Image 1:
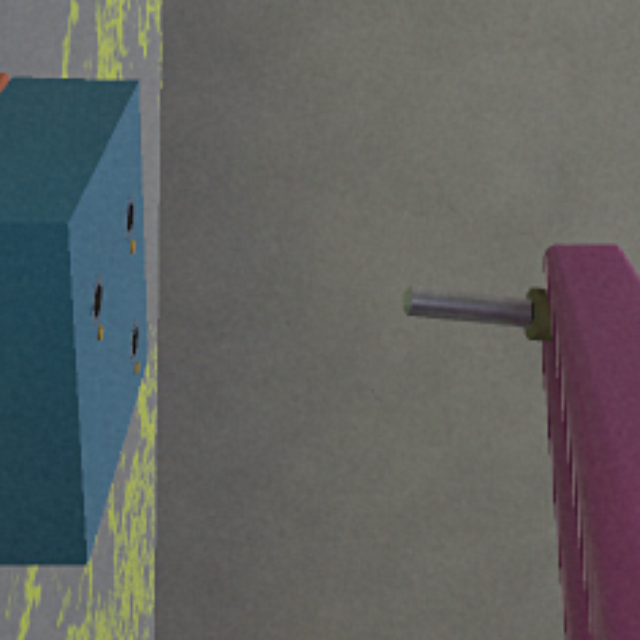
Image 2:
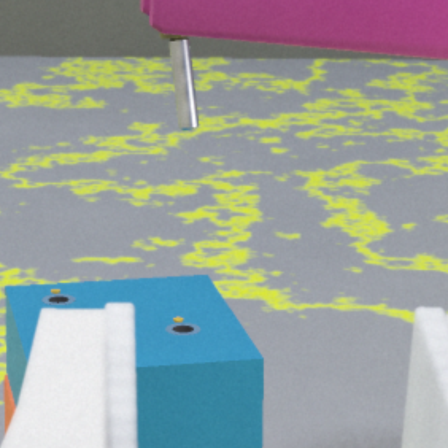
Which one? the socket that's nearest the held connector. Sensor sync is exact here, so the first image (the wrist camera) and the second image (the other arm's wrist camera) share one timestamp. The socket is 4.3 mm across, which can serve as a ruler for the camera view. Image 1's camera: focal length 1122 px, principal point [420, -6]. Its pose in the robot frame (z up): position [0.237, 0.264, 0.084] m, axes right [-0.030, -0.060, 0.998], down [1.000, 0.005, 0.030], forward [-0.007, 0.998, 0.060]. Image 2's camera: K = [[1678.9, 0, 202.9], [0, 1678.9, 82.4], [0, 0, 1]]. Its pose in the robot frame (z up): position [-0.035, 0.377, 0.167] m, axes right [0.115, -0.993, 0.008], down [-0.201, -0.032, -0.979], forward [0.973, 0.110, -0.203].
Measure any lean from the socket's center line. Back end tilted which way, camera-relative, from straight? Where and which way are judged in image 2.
Away from the camera.

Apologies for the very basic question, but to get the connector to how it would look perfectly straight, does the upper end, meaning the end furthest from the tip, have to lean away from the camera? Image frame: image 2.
No

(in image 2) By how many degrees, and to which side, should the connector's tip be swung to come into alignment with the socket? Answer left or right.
7 degrees, left

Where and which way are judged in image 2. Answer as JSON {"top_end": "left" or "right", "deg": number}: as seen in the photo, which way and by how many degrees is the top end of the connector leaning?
{"top_end": "left", "deg": 7}
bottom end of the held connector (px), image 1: [404, 300]
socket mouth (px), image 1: [97, 300]
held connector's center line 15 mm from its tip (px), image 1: [510, 311]
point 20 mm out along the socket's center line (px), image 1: [248, 302]
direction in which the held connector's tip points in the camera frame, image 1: [-0.97, -0.15, -0.19]
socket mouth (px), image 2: [183, 329]
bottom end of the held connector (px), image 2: [189, 129]
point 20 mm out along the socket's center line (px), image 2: [183, 232]
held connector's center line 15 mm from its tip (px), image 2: [180, 52]
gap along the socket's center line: 4.09 cm
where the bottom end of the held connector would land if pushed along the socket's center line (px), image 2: [187, 331]
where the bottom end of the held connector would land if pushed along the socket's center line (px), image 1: [95, 296]

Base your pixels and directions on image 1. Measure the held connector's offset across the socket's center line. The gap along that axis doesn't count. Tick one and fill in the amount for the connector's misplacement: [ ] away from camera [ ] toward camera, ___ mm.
Toward camera, 1.3 mm

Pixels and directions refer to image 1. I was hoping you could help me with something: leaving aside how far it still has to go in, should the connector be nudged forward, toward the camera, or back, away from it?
back
